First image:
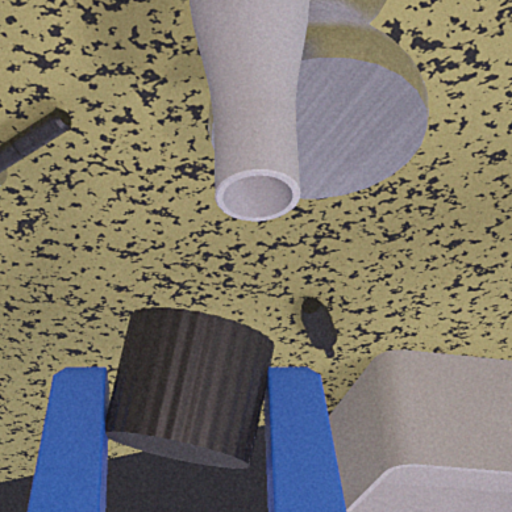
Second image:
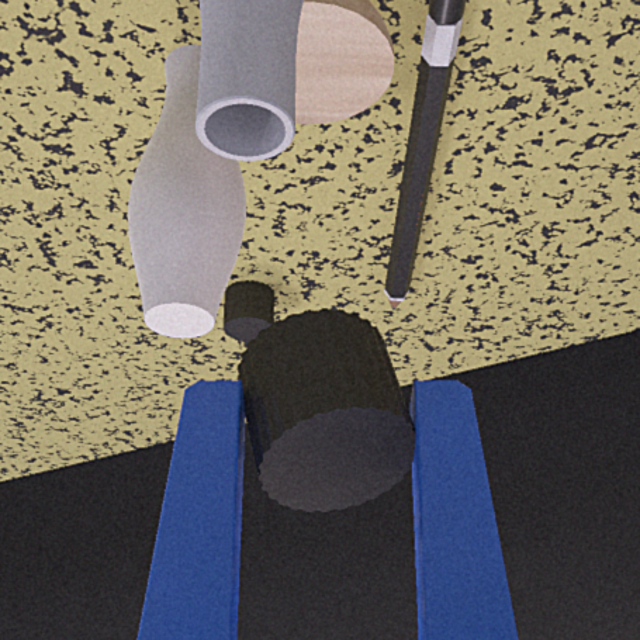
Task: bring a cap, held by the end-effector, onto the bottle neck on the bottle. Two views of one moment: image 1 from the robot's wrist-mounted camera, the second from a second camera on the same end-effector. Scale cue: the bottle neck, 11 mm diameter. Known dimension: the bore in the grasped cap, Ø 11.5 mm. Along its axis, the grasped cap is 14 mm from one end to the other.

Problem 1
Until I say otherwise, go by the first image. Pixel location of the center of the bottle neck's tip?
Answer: x=257, y=197
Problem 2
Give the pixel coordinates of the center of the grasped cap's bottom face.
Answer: x=202, y=331
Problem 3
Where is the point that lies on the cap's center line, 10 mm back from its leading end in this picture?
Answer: x=182, y=419
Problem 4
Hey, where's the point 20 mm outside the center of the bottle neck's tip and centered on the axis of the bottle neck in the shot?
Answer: x=263, y=332
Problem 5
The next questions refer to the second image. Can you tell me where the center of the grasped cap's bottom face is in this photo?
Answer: x=311, y=363
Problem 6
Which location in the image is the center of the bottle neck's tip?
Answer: x=245, y=130
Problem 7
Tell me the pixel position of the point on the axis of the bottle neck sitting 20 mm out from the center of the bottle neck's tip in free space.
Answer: x=238, y=285
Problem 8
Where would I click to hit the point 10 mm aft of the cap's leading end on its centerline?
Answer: x=332, y=434
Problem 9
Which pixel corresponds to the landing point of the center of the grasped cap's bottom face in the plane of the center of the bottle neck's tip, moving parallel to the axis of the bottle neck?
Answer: x=313, y=178
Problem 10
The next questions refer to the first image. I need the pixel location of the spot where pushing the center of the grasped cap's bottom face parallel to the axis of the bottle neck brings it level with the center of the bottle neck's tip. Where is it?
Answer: x=200, y=155
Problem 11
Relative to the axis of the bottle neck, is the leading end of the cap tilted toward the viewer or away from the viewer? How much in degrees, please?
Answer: 15° toward
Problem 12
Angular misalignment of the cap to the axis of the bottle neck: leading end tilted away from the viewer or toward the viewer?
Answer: Toward
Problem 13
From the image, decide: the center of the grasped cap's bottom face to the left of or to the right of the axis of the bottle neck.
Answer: Left
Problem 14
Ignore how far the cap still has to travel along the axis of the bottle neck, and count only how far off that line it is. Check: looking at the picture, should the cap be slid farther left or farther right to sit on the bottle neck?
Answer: Farther right
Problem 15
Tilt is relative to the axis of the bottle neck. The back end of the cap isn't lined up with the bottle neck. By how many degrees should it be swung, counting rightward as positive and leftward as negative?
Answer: +13°
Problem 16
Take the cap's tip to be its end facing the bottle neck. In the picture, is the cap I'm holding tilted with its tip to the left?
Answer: No
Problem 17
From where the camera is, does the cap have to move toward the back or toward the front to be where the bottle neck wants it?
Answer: back
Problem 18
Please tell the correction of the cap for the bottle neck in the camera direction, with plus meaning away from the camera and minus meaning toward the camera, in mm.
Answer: +8.9 mm
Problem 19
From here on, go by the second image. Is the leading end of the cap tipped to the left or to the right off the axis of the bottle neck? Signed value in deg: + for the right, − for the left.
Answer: -11
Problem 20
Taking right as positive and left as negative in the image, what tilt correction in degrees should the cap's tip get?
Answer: 11°
